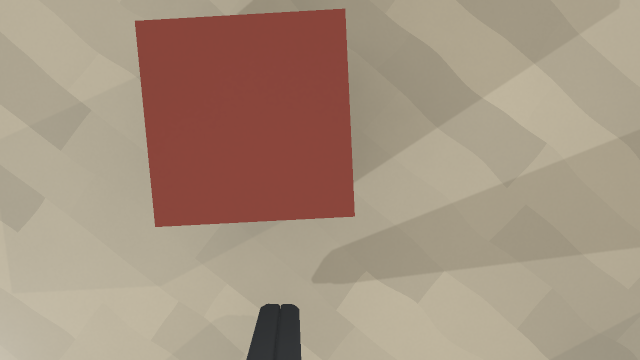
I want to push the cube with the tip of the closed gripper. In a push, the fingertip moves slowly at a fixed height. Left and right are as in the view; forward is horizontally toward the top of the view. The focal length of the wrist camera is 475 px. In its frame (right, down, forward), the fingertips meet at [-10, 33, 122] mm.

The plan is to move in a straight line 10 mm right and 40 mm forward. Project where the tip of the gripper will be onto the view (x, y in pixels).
[319, 153]

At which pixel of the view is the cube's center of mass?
[260, 121]

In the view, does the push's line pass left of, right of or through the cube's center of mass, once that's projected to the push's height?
Right of it

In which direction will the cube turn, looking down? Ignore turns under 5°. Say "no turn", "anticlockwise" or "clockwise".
anticlockwise

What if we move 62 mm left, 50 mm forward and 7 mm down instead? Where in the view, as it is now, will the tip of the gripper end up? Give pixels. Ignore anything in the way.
[41, 112]
